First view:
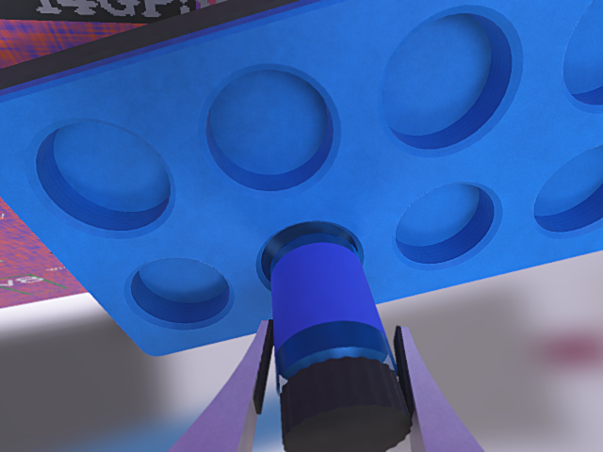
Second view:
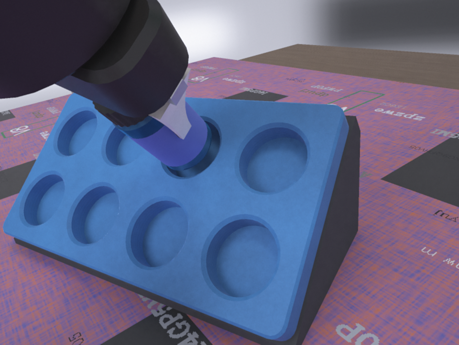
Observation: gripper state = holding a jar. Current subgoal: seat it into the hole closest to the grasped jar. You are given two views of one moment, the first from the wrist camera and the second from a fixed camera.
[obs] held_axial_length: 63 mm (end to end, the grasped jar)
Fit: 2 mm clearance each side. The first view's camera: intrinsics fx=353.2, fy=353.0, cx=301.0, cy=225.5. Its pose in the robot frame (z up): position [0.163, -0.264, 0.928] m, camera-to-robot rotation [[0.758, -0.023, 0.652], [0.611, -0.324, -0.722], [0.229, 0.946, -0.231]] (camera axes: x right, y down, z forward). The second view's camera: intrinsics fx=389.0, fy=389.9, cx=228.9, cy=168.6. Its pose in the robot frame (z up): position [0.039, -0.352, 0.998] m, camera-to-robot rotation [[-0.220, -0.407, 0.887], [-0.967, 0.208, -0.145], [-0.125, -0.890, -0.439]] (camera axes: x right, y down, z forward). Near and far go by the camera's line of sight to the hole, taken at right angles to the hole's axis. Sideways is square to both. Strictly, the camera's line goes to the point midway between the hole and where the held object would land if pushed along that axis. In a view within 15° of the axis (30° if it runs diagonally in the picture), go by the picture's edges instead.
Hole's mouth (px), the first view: [310, 264]
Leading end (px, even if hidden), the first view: [314, 264]
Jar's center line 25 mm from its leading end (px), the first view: [324, 315]
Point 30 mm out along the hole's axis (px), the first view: [322, 328]
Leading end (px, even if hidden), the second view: [188, 145]
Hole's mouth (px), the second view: [190, 146]
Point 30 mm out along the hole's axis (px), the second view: [161, 120]
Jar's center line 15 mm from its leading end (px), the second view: [174, 133]
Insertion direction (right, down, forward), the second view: [0.43, 0.41, 0.81]
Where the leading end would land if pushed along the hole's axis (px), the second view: [188, 145]
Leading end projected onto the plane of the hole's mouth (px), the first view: [314, 263]
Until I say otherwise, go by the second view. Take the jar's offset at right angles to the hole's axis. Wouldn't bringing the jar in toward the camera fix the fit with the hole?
Yes
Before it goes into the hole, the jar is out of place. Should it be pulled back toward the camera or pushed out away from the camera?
Pulled back
